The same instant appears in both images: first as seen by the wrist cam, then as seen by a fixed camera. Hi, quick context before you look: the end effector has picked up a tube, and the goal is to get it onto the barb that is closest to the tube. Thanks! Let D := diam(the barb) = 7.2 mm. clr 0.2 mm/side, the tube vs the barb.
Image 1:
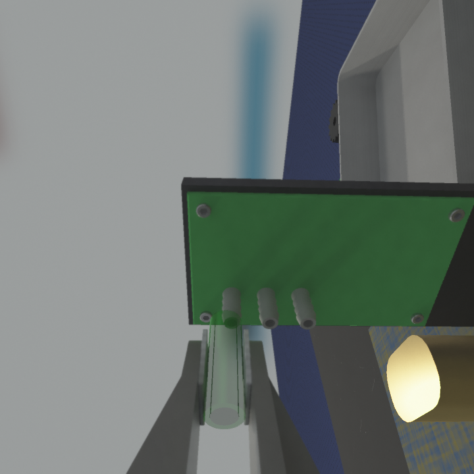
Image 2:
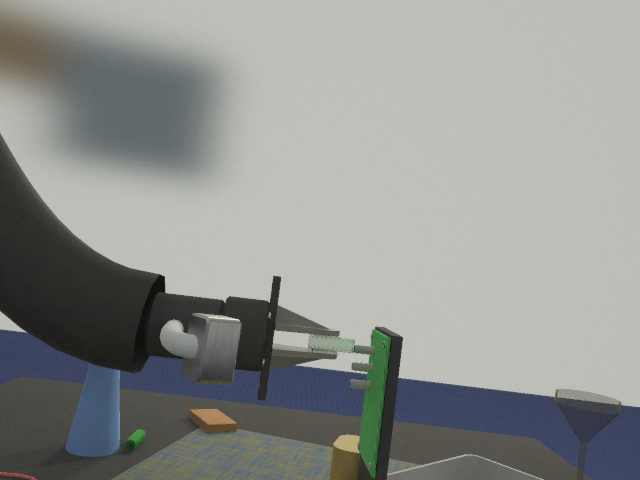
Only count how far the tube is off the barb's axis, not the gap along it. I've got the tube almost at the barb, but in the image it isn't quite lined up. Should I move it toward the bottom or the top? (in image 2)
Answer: bottom
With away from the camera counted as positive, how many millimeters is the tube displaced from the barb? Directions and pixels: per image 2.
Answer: -1.9 mm
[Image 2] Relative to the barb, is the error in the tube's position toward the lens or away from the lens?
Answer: Toward the lens
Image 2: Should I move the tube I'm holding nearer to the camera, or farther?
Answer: I should move it farther.
